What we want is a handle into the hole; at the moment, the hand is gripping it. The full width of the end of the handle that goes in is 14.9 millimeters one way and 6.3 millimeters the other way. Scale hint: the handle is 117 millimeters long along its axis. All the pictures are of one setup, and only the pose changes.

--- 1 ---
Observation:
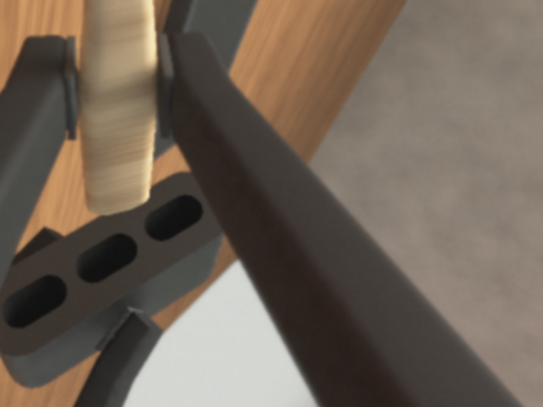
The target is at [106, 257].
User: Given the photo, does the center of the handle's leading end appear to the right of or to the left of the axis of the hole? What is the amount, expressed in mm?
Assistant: Right, 2.7 mm

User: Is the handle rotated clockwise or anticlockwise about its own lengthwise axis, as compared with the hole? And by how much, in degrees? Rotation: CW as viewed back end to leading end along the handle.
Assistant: Clockwise, 17.0°

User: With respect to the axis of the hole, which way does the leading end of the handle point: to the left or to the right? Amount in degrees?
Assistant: Right, 0.2°

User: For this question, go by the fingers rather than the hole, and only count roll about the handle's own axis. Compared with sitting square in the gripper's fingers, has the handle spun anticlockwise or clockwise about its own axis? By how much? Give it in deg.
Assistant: Anticlockwise, 14.0°
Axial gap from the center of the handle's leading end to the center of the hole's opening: 28.9 mm

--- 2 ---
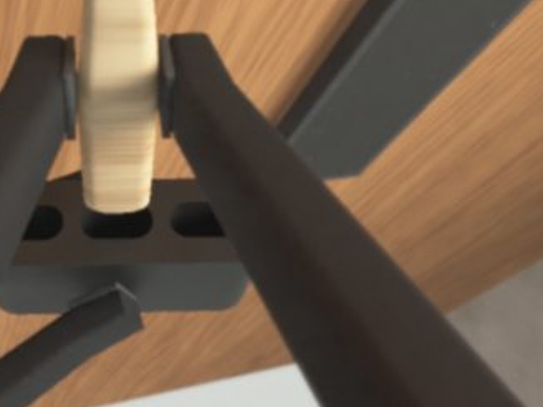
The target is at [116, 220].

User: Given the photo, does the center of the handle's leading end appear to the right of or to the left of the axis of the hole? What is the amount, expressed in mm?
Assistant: 0.0 mm

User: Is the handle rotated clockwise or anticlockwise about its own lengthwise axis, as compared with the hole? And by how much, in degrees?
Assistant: 0.0°

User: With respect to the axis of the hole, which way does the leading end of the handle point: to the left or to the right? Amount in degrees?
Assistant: 0.0°

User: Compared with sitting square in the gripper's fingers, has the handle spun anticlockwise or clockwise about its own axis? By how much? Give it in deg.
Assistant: 0.0°
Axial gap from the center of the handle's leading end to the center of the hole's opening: 9.0 mm

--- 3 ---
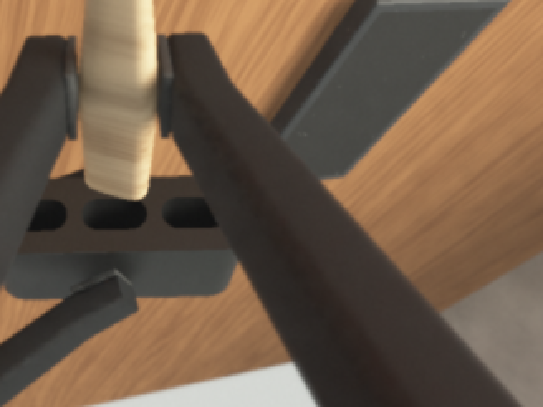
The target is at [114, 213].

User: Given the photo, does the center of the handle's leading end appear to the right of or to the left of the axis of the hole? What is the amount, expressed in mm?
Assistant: Right, 0.4 mm

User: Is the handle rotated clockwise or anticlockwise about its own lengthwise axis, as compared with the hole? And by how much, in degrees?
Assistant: Clockwise, 17.4°

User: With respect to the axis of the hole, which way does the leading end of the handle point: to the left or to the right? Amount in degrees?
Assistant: Left, 0.1°

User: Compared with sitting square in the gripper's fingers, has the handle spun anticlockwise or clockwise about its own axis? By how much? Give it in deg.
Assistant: Clockwise, 17.4°
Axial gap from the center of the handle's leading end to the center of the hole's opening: 26.0 mm

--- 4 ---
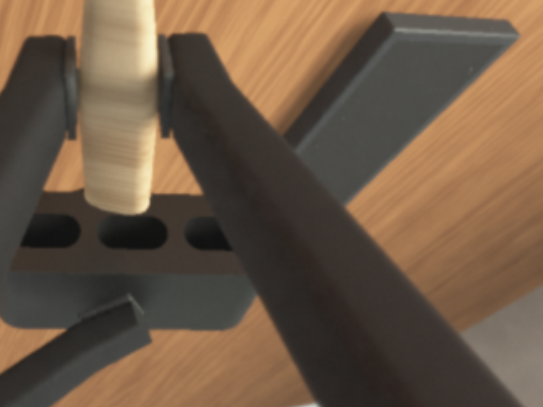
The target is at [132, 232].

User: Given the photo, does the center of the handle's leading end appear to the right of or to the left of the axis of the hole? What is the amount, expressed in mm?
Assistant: Left, 5.1 mm

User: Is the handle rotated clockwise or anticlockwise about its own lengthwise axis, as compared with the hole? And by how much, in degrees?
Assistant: Clockwise, 13.8°

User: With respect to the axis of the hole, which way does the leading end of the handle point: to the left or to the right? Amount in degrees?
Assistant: Right, 3.9°

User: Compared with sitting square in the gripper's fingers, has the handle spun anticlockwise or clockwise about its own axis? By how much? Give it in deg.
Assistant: Clockwise, 13.8°
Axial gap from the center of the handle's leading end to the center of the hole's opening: 13.5 mm

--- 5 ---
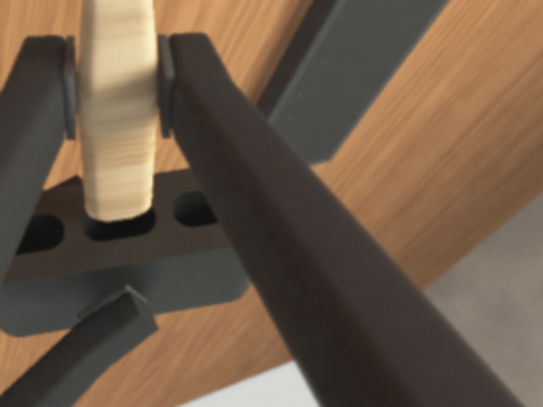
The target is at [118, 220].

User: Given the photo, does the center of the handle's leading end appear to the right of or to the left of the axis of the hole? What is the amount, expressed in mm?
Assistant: Left, 0.1 mm

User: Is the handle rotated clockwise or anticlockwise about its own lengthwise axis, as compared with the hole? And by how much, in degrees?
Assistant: 0.0°

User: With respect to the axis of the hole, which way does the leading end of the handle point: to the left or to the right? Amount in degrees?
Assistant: Right, 0.1°

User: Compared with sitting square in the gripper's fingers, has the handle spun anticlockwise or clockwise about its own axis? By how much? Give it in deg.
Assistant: Anticlockwise, 8.3°
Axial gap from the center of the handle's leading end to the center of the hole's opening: 4.6 mm

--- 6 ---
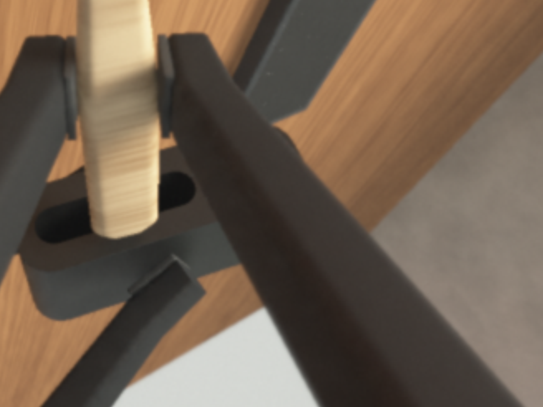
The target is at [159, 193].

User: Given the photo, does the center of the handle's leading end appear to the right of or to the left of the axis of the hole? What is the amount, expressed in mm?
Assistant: Left, 7.3 mm

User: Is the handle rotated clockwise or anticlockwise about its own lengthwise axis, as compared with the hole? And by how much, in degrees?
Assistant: Clockwise, 3.1°

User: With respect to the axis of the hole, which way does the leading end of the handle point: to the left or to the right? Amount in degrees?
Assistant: Right, 3.3°

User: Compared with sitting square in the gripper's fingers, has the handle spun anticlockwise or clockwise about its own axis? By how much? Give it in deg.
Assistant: Anticlockwise, 13.7°
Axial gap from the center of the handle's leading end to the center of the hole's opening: 3.9 mm

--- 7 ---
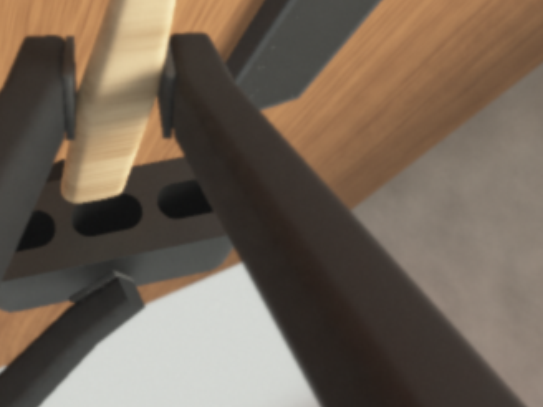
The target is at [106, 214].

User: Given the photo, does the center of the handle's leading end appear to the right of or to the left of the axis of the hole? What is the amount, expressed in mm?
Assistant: Left, 4.0 mm

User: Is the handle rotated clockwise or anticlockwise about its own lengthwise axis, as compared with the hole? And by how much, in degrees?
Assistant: Anticlockwise, 1.6°

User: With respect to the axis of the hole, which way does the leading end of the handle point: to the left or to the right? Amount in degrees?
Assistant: Left, 6.2°

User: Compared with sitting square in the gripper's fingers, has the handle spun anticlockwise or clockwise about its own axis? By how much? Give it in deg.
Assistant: Anticlockwise, 12.8°
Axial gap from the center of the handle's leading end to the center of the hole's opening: 10.0 mm

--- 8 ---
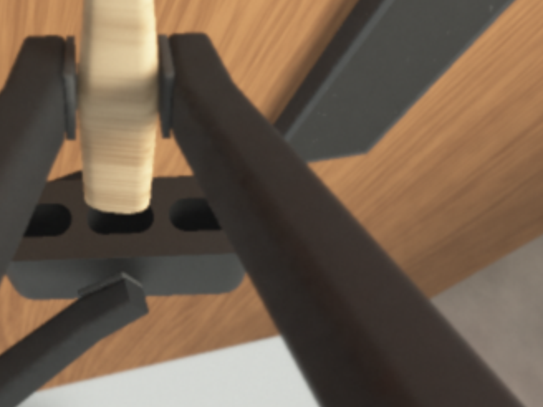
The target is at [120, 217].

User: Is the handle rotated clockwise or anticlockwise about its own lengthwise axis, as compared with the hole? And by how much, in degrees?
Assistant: Clockwise, 7.4°

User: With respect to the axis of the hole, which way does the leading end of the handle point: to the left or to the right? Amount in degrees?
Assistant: Left, 3.0°

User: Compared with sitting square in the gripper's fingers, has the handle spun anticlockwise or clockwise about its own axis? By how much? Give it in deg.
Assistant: Clockwise, 7.4°
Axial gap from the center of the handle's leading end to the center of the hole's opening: 22.6 mm
